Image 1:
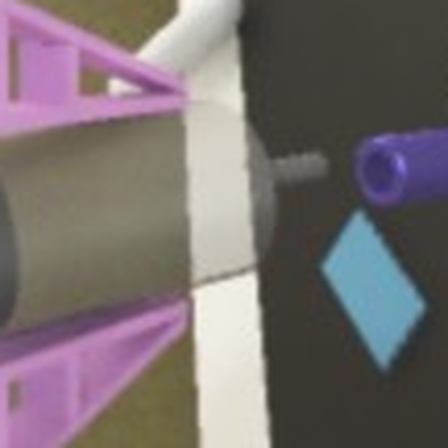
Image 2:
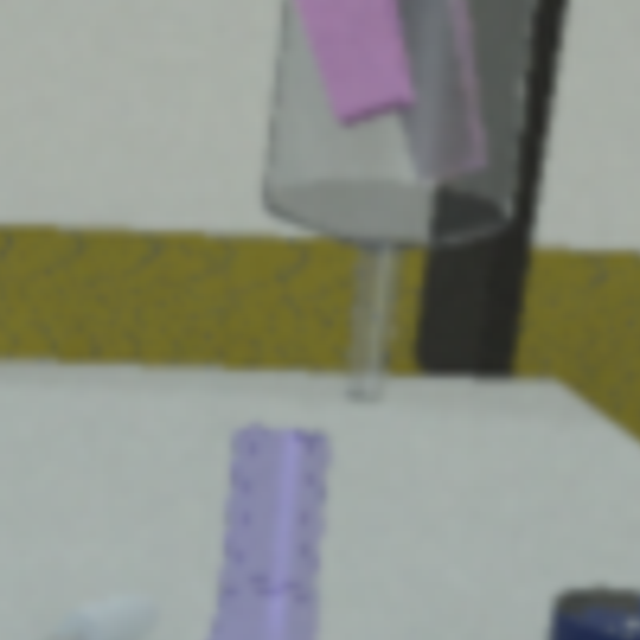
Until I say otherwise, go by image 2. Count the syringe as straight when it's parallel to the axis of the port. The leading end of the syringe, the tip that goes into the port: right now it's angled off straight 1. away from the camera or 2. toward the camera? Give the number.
2
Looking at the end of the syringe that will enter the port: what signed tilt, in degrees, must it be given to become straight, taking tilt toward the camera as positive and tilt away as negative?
-4°
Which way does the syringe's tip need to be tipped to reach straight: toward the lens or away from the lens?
Away from the lens, by 4°.
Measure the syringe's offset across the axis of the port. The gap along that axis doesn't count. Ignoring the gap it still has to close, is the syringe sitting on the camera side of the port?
Yes
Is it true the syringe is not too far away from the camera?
Yes
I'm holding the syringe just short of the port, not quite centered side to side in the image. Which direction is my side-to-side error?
Rightward.
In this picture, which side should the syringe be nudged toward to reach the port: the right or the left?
It should be nudged toward the left.
